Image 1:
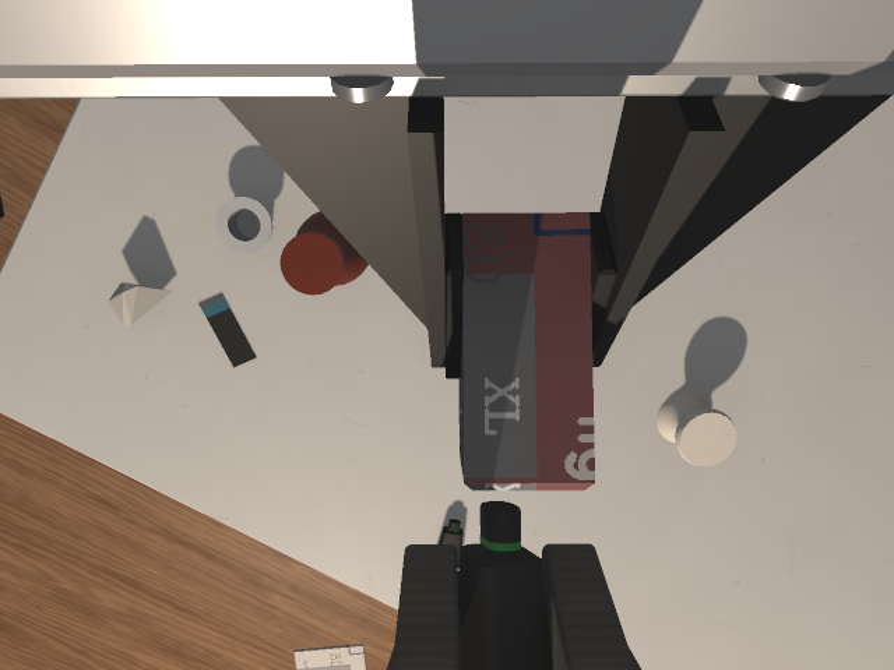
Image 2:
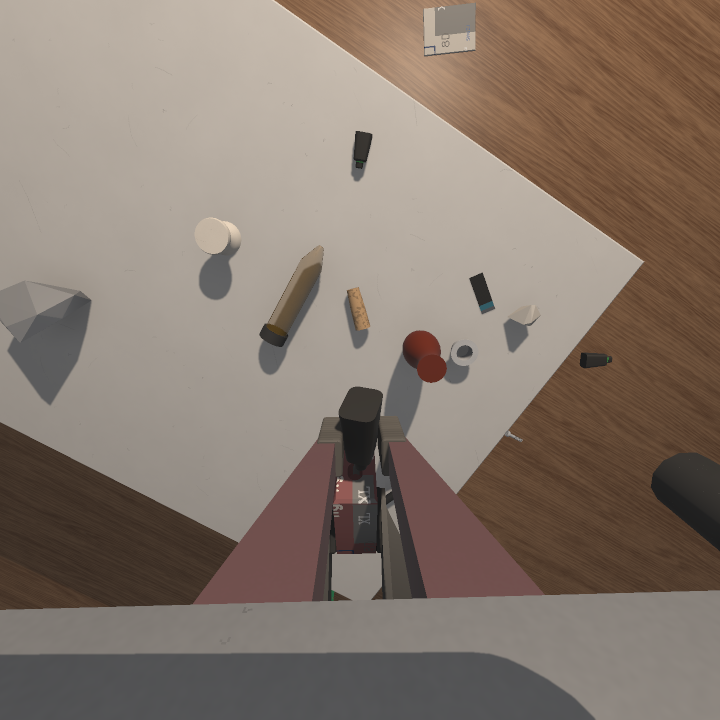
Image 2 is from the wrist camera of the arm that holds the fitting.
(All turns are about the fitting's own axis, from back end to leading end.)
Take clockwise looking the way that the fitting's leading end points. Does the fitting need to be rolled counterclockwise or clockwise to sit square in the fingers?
Counterclockwise
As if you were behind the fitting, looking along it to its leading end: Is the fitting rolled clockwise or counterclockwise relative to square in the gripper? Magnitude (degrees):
17° clockwise
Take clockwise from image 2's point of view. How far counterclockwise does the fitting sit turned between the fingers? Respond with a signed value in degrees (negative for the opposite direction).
-17
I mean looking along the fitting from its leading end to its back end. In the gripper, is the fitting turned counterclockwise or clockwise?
Counterclockwise
